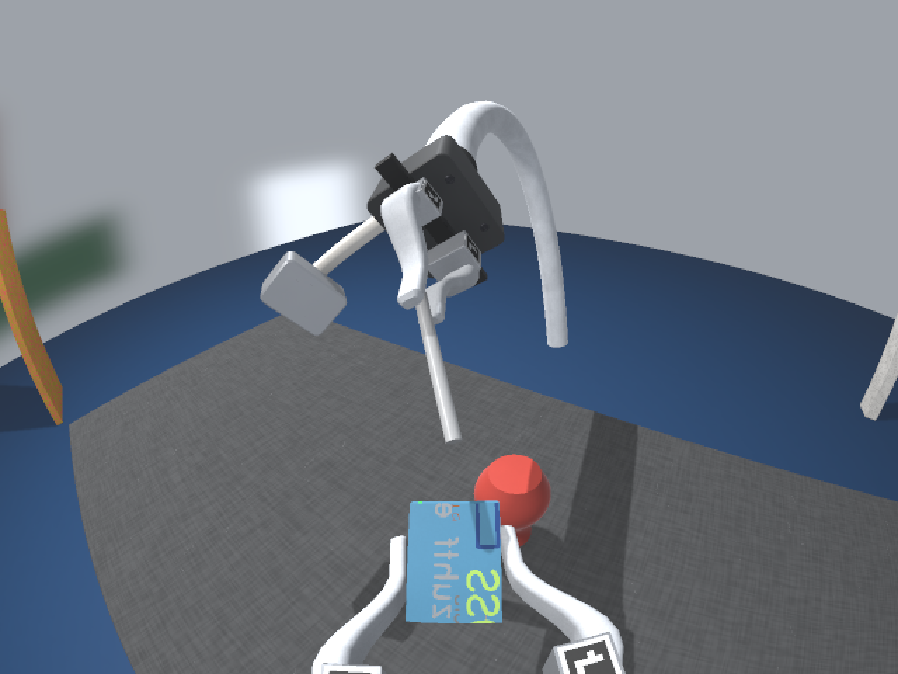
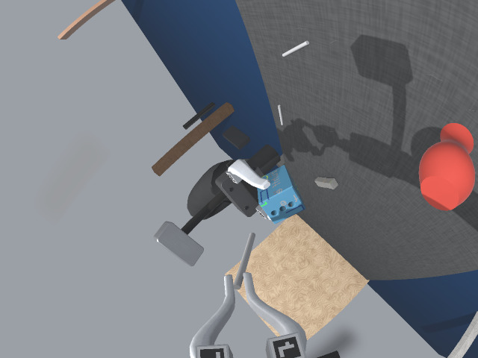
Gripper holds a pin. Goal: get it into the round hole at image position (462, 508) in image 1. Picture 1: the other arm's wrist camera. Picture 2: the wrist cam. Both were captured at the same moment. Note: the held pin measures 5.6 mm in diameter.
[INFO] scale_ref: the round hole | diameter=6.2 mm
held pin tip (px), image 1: (454, 441)
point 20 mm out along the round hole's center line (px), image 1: (462, 461)
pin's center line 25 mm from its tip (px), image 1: (438, 375)
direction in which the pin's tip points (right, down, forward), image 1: [0.22, 0.83, -0.52]
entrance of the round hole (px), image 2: (283, 208)
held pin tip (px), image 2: (252, 234)
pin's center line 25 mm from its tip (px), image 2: (247, 252)
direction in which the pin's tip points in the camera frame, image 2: [0.23, -0.36, 0.90]
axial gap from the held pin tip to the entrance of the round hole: 16.4 mm
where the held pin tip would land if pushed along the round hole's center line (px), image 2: (252, 223)
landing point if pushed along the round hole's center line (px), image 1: (453, 489)
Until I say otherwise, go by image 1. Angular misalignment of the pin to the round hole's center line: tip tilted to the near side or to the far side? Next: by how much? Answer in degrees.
4.6° to the far side
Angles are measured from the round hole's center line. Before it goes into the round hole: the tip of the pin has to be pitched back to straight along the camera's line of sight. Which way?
Toward the lens
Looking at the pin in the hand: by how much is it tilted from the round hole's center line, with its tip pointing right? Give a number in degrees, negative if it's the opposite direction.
13.0
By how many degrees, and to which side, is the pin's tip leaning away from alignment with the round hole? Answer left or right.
13.0 degrees, right
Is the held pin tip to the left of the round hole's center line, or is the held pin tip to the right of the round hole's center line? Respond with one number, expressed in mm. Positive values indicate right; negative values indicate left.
-2.9
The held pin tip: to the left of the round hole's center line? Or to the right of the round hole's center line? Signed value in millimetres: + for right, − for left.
-2.9
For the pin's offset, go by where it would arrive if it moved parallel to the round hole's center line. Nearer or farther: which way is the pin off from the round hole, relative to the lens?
Nearer
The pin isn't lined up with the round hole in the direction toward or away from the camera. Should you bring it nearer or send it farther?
Farther
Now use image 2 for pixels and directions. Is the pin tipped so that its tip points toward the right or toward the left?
Its tip points toward the right.
